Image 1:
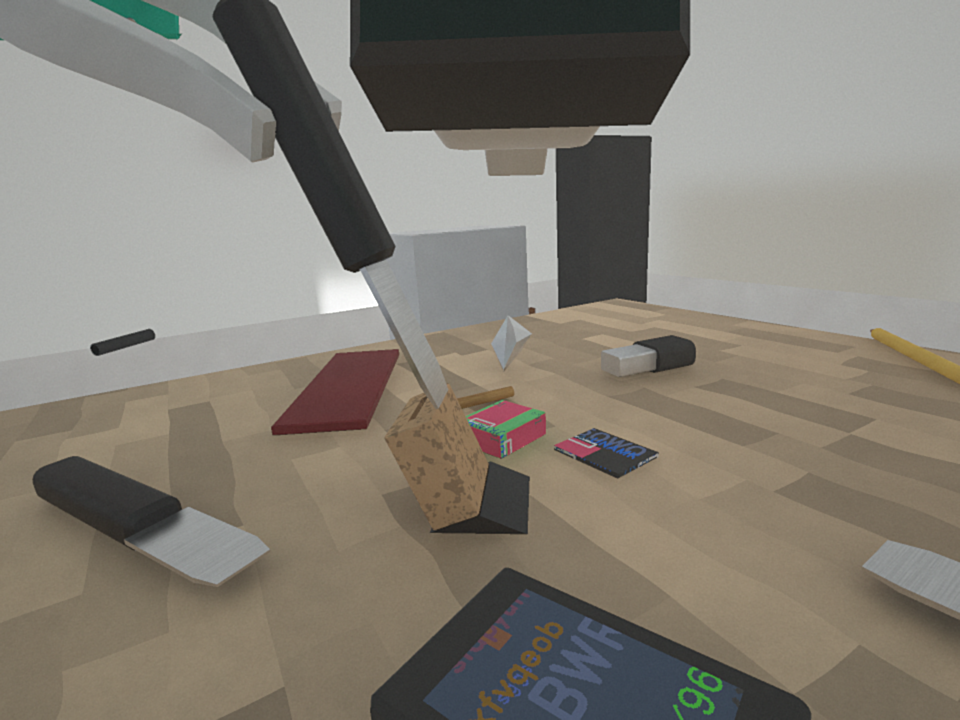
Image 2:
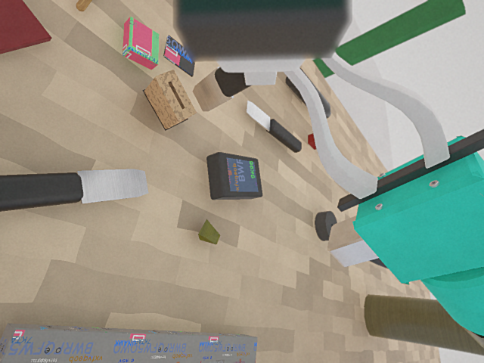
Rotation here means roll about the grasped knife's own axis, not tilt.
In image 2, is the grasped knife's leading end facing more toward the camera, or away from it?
away
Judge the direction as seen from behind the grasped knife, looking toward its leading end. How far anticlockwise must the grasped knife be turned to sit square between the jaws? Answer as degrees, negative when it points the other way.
-31.2
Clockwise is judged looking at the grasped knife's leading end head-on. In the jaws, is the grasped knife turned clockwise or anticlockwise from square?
clockwise
